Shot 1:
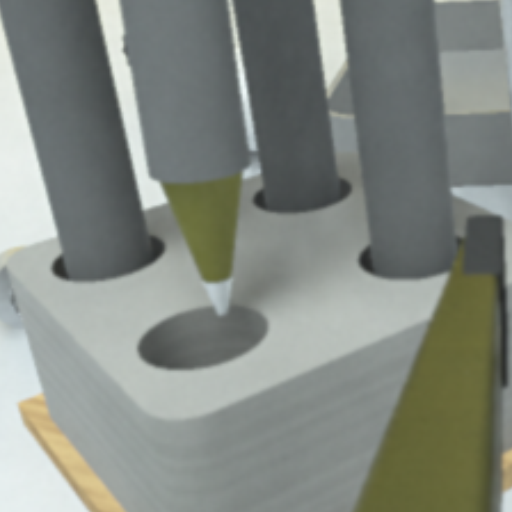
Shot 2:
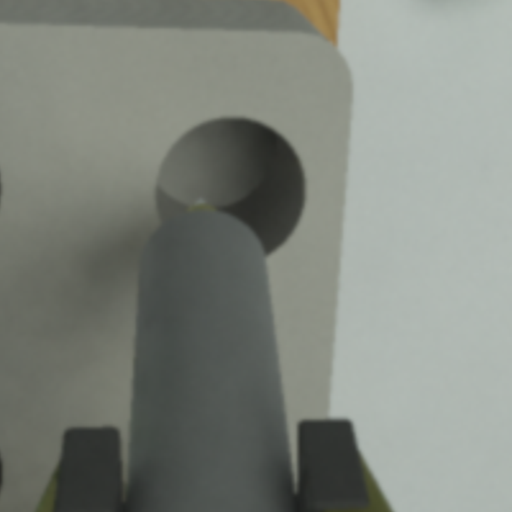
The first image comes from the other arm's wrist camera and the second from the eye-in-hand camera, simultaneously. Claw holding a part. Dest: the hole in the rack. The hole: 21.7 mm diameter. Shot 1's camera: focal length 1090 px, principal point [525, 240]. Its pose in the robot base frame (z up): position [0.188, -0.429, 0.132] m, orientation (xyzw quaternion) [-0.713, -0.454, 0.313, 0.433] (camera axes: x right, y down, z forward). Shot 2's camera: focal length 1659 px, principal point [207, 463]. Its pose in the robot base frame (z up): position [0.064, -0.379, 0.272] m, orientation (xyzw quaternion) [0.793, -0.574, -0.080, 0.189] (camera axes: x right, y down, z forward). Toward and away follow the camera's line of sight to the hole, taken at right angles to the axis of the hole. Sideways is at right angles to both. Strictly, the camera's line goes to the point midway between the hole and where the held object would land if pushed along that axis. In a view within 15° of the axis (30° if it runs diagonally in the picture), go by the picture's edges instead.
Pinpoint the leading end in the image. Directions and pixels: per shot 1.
[222, 313]
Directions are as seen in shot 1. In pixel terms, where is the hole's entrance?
[203, 336]
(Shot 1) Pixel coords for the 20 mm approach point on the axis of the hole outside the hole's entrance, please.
[181, 228]
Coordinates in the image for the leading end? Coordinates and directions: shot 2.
[200, 205]
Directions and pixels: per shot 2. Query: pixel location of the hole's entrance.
[231, 193]
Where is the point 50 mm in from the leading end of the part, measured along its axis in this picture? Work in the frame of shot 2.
[205, 348]
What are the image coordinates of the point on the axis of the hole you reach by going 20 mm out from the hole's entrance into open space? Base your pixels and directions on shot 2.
[246, 230]
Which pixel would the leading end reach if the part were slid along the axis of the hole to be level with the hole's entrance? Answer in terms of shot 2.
[199, 201]
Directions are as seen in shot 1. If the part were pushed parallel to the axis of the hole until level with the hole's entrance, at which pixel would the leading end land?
[224, 323]
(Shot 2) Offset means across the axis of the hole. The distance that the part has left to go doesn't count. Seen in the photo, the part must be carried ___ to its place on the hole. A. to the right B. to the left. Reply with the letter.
A
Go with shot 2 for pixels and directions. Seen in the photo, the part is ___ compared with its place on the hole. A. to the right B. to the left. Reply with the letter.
B
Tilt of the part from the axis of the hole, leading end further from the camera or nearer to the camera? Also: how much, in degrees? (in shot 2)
Nearer, 2.6°
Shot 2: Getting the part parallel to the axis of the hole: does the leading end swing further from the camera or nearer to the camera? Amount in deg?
Further, 2.6°
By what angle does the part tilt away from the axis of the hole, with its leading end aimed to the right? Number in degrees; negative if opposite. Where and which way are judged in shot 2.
5.6
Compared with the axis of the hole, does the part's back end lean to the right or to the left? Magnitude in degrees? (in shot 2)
Left, 5.6°
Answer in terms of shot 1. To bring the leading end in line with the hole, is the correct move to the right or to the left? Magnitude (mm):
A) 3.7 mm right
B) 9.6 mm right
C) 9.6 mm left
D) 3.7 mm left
D
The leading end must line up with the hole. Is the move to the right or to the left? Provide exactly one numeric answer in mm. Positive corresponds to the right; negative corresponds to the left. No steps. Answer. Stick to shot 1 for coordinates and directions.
-3.7
